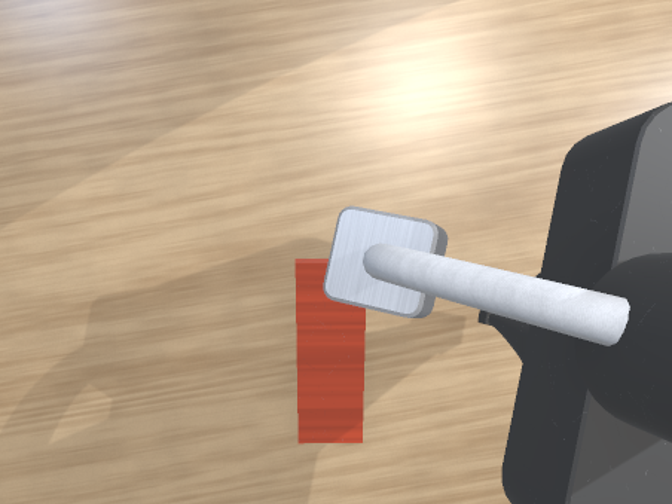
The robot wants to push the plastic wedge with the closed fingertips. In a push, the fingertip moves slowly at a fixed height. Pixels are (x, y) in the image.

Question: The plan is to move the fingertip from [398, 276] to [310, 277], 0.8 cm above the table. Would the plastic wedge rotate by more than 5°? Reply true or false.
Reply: true
